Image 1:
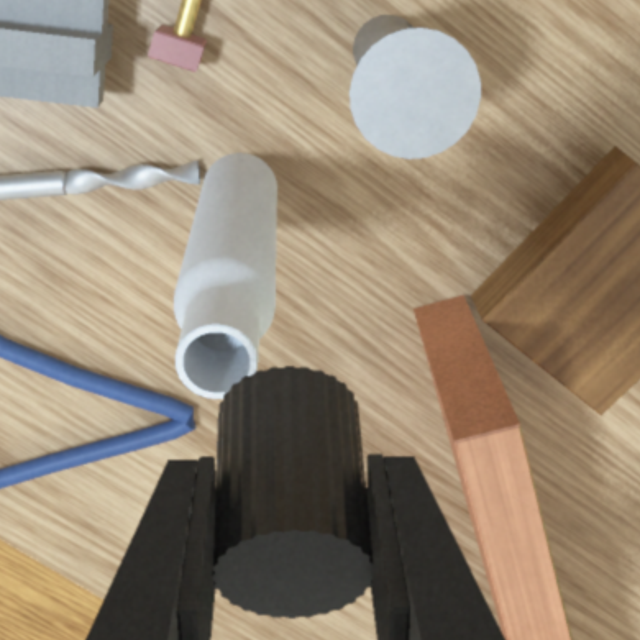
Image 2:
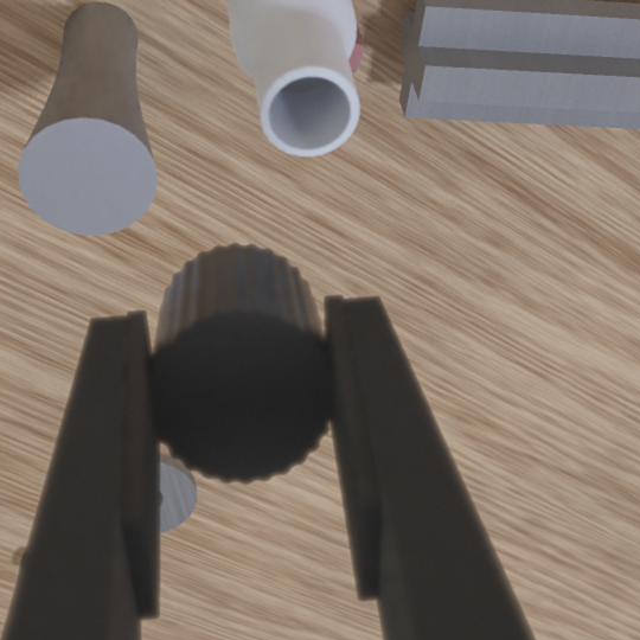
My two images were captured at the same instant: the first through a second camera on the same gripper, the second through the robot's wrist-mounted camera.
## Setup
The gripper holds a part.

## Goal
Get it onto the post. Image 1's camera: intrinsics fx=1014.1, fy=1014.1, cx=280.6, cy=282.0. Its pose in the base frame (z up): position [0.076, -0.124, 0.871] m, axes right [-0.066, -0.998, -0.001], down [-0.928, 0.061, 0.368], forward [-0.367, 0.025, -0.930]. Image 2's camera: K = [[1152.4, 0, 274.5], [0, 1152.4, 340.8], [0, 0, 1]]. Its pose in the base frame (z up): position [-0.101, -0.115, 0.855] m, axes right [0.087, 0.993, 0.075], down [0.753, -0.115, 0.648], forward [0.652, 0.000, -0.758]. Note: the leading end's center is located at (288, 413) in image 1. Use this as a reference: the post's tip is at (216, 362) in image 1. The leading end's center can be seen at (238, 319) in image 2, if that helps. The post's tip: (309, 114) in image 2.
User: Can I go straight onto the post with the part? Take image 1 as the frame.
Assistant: Not yet. Swing the part's tail end 2° left and 21° toward the camera, pivoting on its leading end. Move the part 13 mm left and 11 mm away from the camera. Then guide it straight on.
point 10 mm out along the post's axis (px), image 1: (213, 386)
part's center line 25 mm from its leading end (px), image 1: (292, 555)
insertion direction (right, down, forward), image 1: [0.00, -0.37, 0.93]
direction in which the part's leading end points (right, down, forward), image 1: [-0.02, -0.67, 0.74]
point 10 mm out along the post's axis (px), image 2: (316, 147)
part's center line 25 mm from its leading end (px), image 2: (241, 388)
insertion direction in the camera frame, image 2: [-0.07, -0.65, 0.76]
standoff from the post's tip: 38 mm
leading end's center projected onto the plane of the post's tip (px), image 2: (226, 172)
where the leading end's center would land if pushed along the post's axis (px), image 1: (287, 316)
